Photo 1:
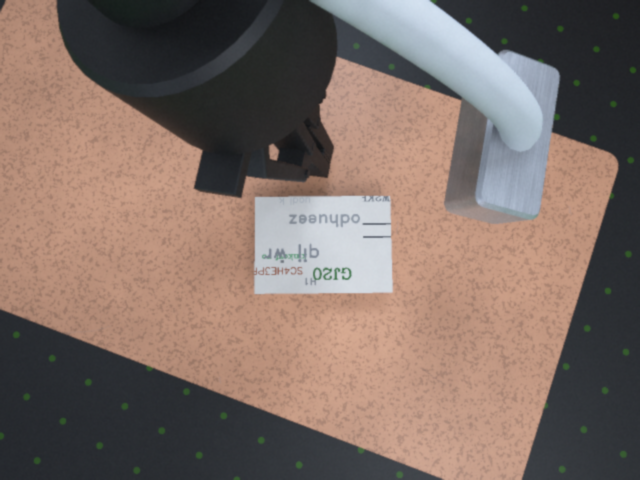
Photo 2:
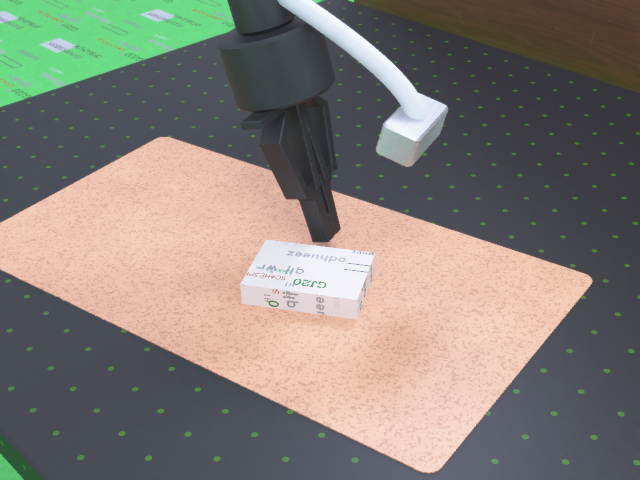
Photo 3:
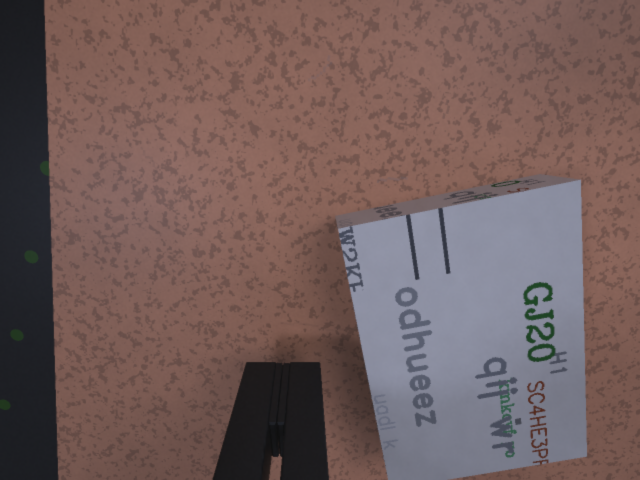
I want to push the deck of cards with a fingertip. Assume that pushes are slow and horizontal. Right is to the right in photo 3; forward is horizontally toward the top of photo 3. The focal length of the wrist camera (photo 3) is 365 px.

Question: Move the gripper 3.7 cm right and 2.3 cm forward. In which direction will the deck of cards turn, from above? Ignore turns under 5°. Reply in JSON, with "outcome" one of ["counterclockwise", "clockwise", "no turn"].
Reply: {"outcome": "clockwise"}
